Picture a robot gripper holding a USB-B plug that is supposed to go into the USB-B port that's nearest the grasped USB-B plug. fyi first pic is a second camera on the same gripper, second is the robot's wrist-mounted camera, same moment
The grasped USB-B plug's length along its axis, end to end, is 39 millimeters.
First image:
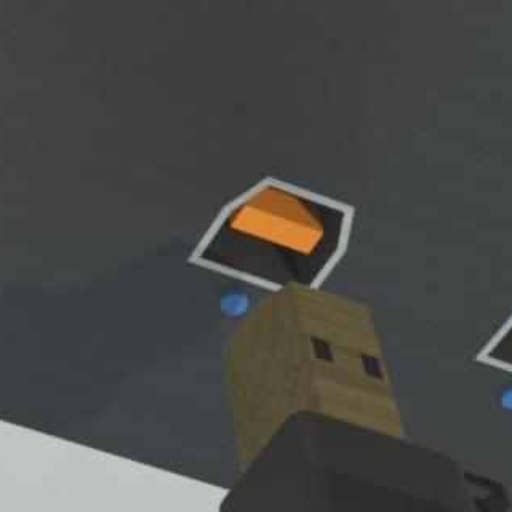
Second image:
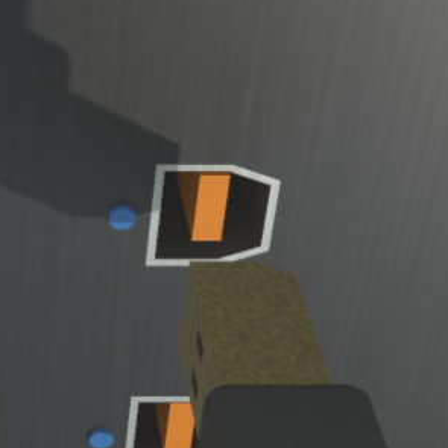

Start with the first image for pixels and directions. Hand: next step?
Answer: It's lined up and straight, so push it straight in.
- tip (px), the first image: (300, 327)
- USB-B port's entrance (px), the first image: (279, 237)
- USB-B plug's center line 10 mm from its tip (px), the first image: (330, 452)
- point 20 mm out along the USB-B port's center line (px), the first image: (334, 471)
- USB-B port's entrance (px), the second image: (212, 215)
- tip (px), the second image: (235, 301)
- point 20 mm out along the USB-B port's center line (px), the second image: (271, 436)
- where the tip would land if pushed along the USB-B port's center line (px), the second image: (212, 215)
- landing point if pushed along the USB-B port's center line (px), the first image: (279, 237)
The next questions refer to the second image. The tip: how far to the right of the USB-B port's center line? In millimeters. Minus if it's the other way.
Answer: 0.0
